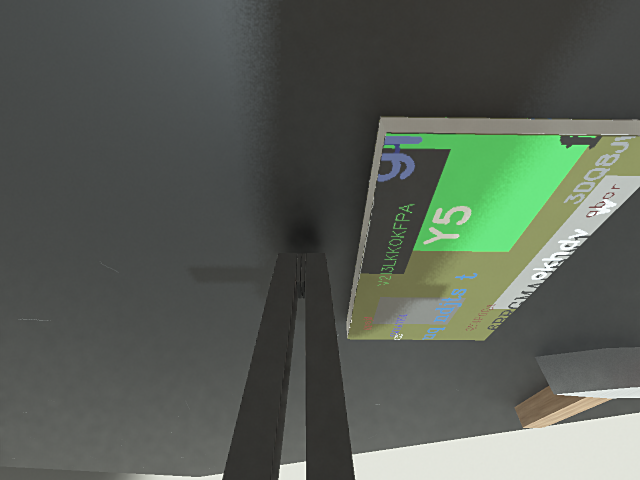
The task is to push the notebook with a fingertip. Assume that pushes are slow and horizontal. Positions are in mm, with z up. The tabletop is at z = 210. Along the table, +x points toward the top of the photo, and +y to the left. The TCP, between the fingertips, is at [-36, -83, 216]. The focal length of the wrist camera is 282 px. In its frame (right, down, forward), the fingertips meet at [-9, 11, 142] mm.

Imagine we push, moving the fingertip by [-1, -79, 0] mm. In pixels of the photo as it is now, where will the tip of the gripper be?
[459, 264]

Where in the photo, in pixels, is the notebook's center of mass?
[450, 266]

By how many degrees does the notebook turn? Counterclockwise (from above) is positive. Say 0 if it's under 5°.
0

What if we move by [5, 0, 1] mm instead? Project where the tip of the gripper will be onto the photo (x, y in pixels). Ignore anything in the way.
[302, 258]

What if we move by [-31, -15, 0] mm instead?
[331, 296]
